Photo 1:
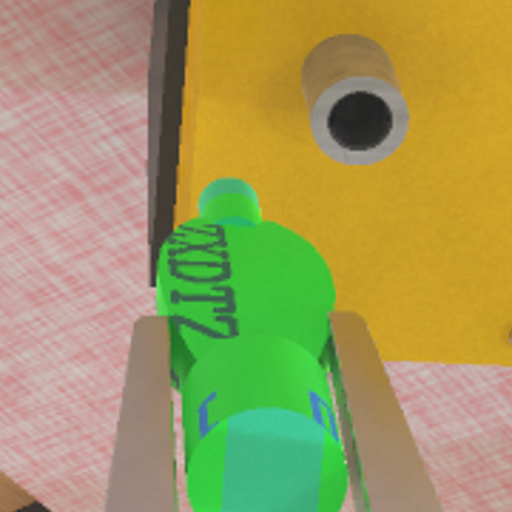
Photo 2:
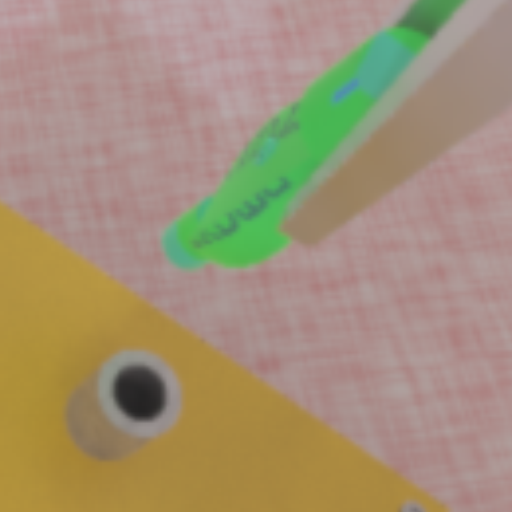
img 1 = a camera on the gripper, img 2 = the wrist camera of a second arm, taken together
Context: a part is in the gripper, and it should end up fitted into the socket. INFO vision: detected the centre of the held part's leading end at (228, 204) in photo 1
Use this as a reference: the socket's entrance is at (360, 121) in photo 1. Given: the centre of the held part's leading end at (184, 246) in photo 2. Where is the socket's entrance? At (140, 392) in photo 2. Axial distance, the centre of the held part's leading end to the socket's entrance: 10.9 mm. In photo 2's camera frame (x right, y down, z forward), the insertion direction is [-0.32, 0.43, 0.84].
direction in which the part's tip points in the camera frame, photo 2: [-0.38, 0.39, 0.84]
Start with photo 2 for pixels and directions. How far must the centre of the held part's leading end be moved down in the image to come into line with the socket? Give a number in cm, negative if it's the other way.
1.8
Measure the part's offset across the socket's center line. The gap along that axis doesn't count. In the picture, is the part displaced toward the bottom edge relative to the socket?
No
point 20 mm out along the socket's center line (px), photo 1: (382, 201)
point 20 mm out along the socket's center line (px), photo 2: (199, 347)
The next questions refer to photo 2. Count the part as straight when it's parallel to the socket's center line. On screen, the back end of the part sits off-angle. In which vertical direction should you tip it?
Up
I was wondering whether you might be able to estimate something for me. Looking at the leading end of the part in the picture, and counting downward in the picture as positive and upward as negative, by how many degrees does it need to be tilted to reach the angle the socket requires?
+2.0°
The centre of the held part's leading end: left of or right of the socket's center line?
right
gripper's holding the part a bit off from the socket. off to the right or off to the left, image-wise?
to the right
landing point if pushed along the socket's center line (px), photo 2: (153, 273)
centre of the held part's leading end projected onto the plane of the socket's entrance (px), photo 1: (223, 160)
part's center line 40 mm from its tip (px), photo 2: (339, 137)
